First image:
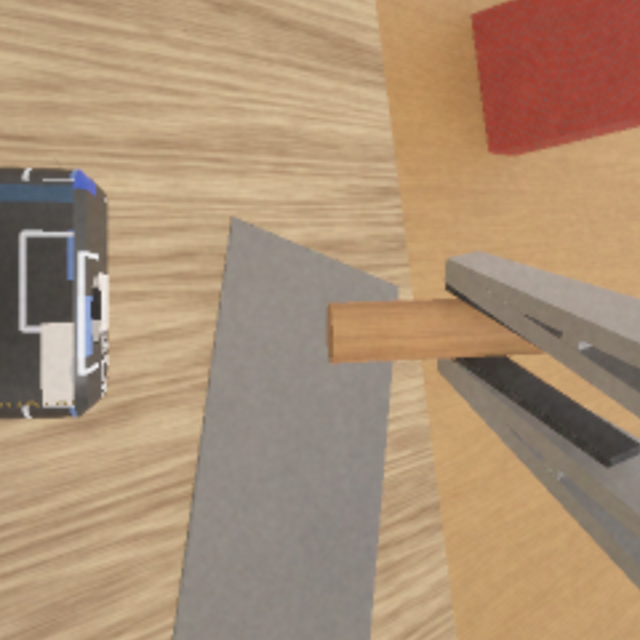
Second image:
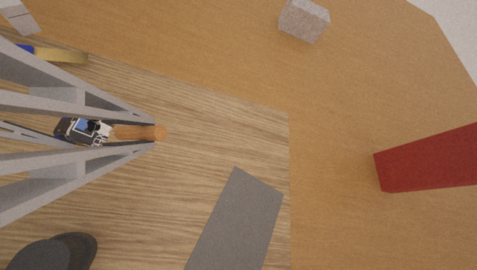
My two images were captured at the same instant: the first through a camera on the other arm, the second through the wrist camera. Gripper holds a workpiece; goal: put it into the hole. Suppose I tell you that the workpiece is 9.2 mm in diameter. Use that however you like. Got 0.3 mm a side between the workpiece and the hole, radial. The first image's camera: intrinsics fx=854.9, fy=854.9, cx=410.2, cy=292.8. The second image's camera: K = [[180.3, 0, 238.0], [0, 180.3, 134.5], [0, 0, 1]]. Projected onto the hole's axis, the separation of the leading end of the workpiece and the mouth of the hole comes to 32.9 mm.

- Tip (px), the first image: (329, 333)
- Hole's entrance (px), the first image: (96, 309)
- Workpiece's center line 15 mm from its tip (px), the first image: (427, 329)
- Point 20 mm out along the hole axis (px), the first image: (242, 308)
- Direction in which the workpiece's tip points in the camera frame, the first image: [-0.98, 0.03, -0.20]
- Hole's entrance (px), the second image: (93, 125)
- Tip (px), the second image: (121, 133)
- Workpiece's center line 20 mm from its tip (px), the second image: (141, 133)
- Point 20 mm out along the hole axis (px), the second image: (109, 126)
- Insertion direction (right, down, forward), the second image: [-0.91, -0.04, 0.42]
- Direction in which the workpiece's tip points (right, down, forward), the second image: [-0.91, -0.01, 0.42]
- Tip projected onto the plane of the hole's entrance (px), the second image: (93, 131)
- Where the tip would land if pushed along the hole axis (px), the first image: (98, 335)
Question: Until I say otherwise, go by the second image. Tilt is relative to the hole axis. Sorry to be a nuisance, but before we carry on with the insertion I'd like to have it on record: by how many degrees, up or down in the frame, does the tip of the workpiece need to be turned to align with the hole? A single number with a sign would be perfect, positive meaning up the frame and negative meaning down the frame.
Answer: +2°
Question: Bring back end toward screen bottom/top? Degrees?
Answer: Toward screen bottom, 2°
